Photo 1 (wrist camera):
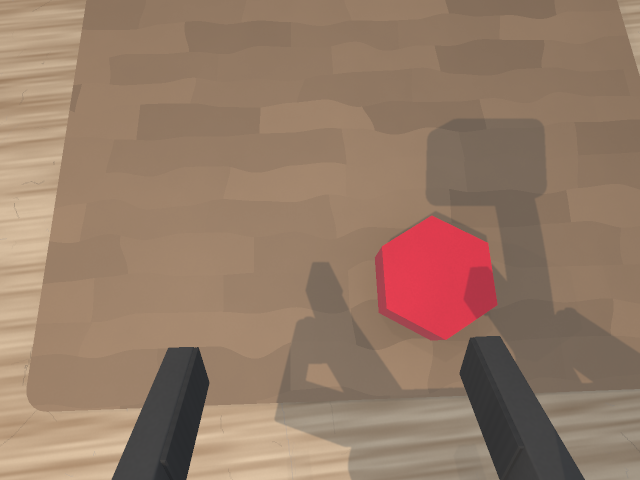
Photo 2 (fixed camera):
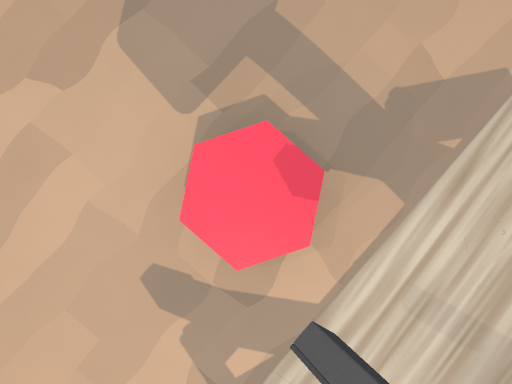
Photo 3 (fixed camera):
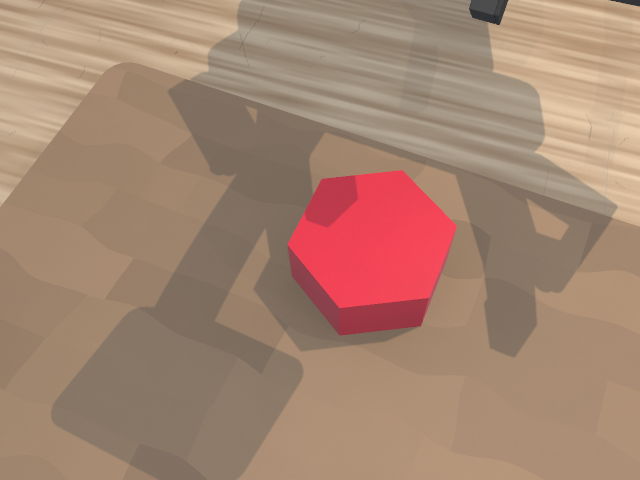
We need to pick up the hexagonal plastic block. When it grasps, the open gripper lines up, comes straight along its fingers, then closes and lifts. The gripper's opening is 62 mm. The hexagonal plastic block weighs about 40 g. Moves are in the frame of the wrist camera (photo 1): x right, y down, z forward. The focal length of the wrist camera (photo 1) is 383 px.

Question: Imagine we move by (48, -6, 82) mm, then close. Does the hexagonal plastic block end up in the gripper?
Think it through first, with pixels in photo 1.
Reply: Open fingertips: (365, 291) and (501, 287)
Their height above the table: 13 mm
Way in: clear.
The fingers overlap it by 23 mm from their tips.
Width at the pads: 46 mm
Once gripped, the pads press on it head-on.
Weight: about 40 g
Center of mass: (431, 279)
The pads can hold that.
Answer: Yes

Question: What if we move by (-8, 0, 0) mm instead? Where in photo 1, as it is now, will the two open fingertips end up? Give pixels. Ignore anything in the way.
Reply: (172, 364) and (432, 355)

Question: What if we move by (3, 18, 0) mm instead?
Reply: (217, 441) and (476, 431)
